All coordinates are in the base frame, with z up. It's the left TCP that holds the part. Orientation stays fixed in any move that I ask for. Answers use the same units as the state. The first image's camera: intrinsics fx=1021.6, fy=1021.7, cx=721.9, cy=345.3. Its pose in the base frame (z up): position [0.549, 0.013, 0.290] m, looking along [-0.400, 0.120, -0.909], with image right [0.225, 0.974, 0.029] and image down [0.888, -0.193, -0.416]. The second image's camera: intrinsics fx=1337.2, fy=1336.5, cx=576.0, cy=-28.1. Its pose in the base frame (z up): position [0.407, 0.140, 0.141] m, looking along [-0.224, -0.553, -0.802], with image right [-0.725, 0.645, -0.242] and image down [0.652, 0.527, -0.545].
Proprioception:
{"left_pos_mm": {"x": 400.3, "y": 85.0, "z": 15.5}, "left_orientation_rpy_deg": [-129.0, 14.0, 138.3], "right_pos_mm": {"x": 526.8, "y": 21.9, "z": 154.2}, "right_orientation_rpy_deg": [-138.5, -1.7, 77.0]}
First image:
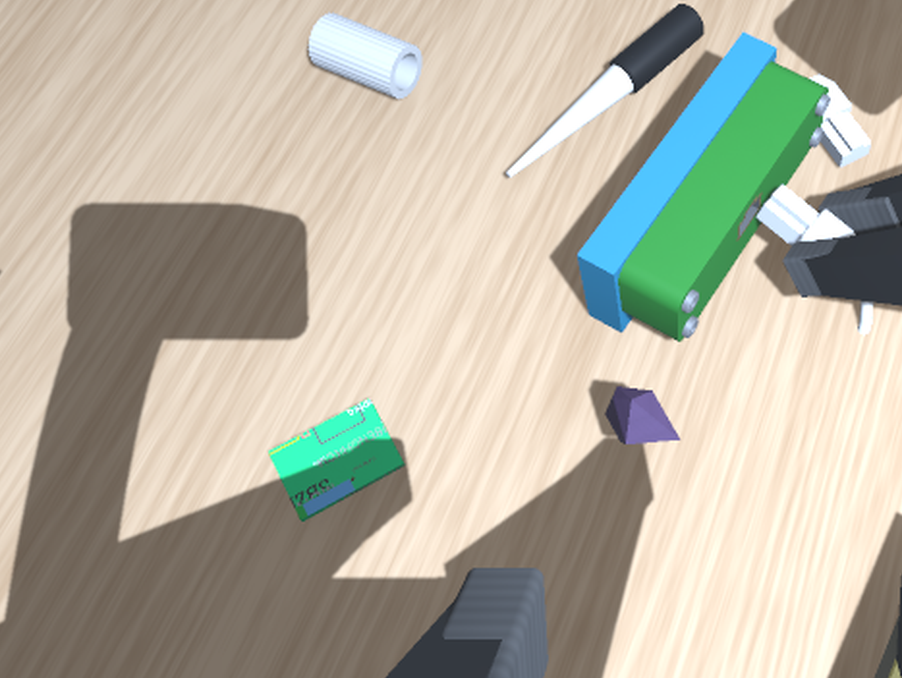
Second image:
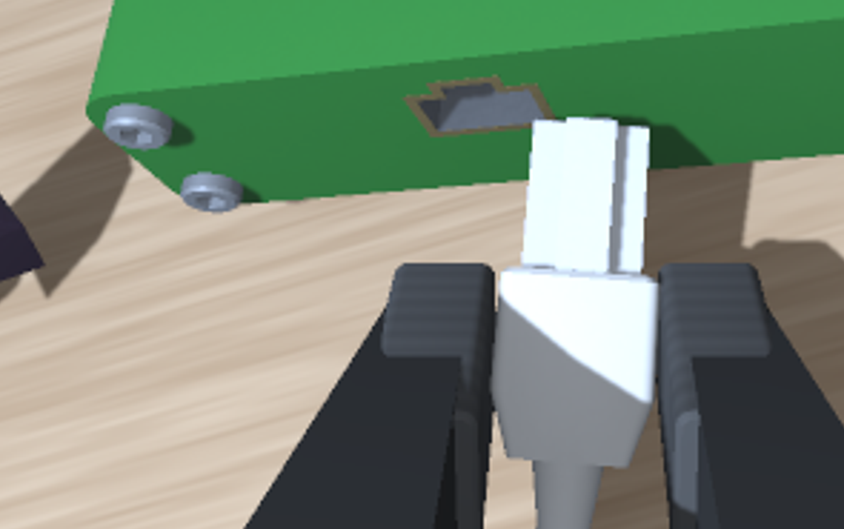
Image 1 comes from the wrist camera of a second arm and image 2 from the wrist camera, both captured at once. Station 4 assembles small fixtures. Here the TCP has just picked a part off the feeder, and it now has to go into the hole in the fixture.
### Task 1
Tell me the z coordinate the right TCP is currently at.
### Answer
154.2 mm
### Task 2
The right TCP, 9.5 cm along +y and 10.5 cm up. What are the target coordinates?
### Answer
{"x": 526.8, "y": 116.9, "z": 259.2}
